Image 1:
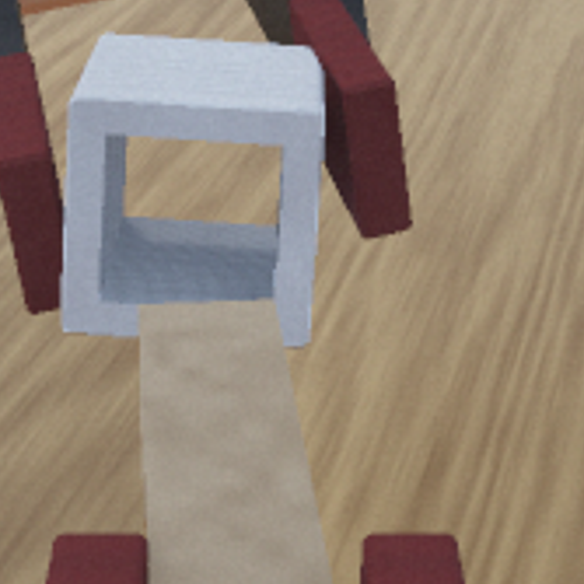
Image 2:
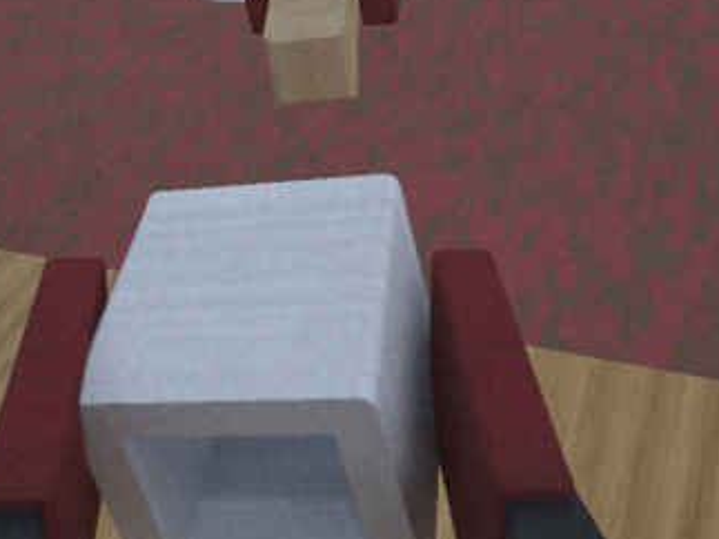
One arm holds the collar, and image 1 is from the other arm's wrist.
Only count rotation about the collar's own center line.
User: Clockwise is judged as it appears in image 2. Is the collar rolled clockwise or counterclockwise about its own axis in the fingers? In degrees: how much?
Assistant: 13° counterclockwise
